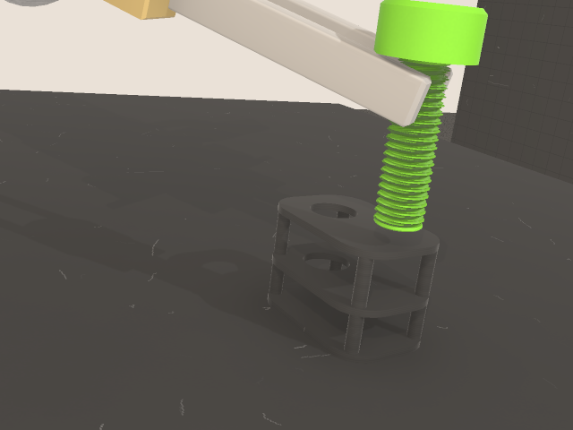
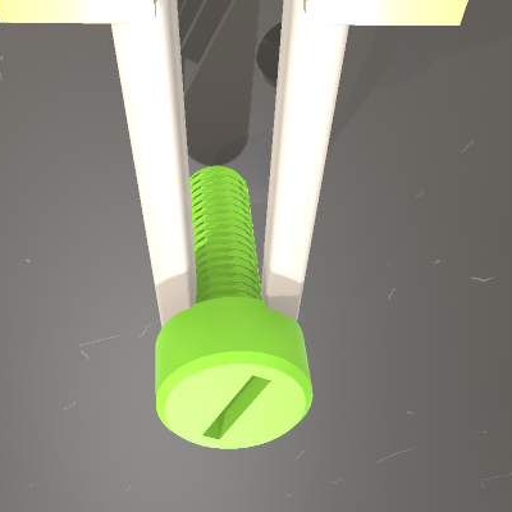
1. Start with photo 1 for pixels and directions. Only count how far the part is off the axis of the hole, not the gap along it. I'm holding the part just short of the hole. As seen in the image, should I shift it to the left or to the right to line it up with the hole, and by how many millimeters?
To the left, 22 mm
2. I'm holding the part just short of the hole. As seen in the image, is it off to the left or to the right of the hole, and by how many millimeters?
To the right, 22 mm
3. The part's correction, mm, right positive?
-22 mm
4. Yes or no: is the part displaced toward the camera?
Yes
